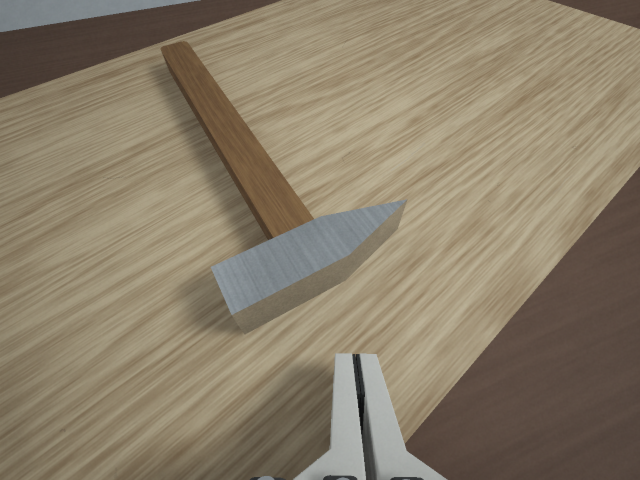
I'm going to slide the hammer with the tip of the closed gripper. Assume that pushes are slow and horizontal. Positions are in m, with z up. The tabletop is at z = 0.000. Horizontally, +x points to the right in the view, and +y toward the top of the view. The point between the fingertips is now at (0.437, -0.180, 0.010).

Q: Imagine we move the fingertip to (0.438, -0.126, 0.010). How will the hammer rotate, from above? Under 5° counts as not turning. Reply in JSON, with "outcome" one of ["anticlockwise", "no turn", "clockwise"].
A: {"outcome": "anticlockwise"}

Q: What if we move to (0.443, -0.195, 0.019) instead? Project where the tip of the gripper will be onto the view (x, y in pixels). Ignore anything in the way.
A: (382, 424)

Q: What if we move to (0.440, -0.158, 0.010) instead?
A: (358, 313)

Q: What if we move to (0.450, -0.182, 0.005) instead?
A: (389, 385)
